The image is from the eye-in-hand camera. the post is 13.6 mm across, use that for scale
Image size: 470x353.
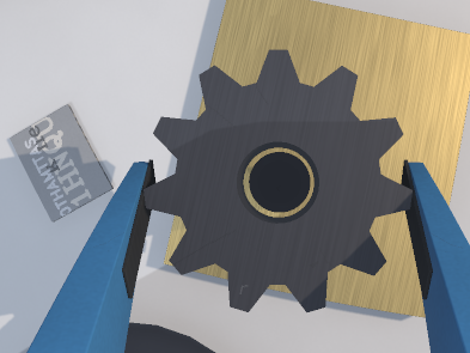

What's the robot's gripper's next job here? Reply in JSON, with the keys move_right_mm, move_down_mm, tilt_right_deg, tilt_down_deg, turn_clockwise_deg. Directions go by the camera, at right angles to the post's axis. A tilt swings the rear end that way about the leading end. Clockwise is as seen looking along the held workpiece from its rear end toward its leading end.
{"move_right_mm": 0.2, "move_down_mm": -0.1, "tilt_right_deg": 0, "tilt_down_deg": 0, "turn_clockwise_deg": 0}
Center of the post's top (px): (279, 182)
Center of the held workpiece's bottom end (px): (278, 182)
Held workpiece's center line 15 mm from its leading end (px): (278, 182)
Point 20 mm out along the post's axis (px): (278, 182)

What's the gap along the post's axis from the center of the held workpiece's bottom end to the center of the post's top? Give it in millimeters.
Can't tell exactly when looking along the axis: probably 0 to 15 mm. A side view would help.
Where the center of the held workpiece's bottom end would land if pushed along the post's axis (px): (278, 182)
